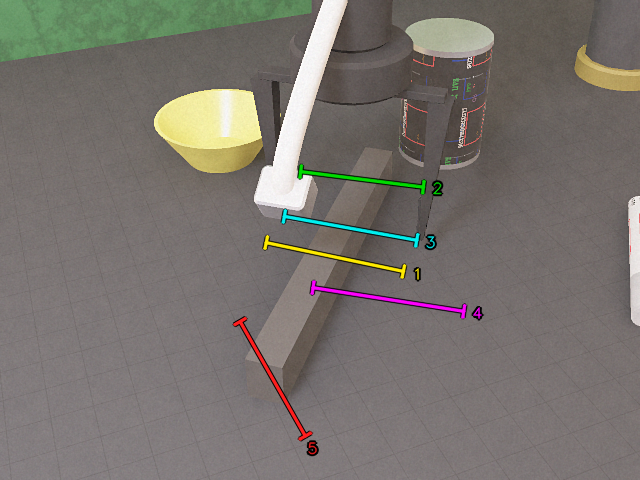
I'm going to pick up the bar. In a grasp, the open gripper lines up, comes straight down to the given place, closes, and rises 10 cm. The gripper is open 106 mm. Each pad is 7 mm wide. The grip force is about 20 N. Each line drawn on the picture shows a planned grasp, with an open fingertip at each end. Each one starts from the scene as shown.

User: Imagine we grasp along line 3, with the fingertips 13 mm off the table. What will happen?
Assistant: It's held firmly, and lifts cleanly.

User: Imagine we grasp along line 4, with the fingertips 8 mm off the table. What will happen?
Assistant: A finger hits the bar on the way in.

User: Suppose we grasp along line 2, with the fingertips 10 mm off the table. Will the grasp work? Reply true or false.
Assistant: true

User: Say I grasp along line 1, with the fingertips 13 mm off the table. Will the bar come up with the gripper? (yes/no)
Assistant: yes
